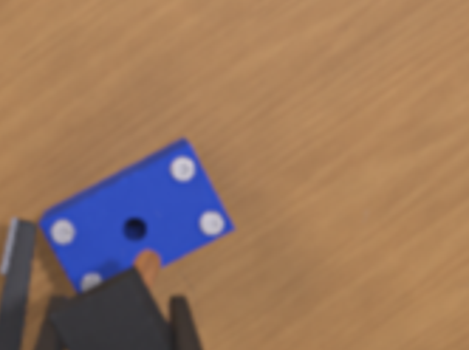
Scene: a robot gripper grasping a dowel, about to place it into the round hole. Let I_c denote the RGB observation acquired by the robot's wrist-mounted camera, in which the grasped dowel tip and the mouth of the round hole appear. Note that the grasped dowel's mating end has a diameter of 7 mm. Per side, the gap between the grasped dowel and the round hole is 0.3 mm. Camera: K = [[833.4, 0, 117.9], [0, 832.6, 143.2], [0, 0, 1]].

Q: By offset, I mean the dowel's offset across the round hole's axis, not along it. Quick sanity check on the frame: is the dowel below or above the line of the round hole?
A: Below
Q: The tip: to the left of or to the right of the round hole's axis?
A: Right
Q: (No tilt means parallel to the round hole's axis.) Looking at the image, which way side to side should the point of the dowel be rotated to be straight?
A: Left
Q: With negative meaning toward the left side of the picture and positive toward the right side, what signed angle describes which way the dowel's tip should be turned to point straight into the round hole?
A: -9°
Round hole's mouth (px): (135, 229)
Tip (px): (148, 262)
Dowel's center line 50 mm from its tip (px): (118, 321)
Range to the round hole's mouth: 25.2 cm
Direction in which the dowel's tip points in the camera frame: [0.16, -0.10, 0.98]
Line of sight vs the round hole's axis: 12°
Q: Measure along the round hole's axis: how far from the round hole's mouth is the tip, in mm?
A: Can't tell exactly when looking along the axis: probably 15 to 41 mm. A look from the side would settle it.
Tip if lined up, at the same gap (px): (137, 252)
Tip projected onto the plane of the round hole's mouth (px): (144, 238)
